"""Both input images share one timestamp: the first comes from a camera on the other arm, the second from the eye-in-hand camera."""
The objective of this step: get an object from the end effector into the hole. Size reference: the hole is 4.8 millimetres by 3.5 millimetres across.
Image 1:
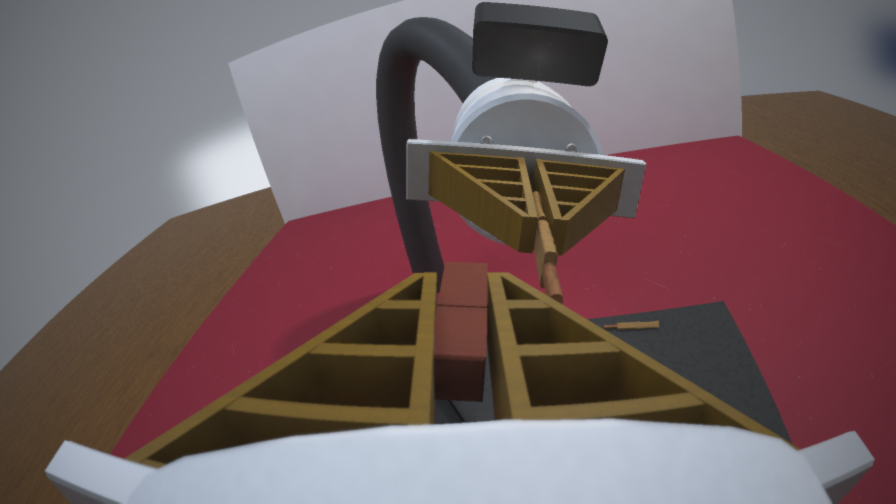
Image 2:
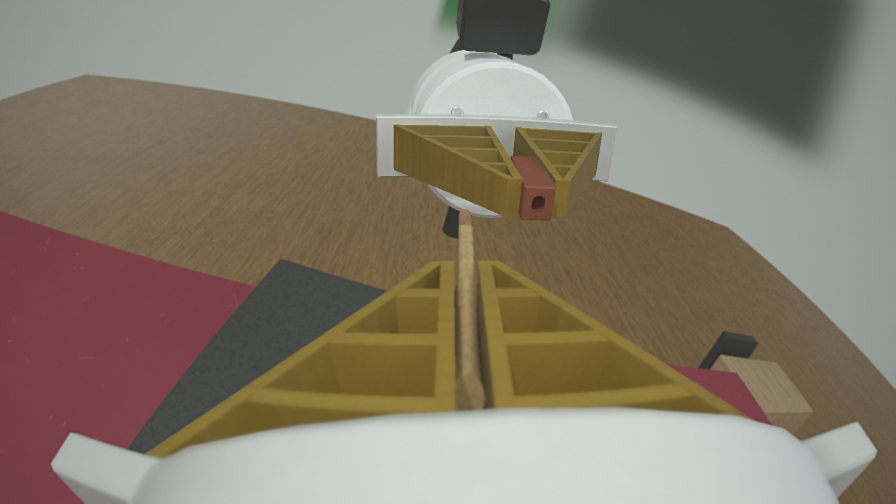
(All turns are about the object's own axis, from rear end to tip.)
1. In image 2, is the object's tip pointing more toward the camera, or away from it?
Away
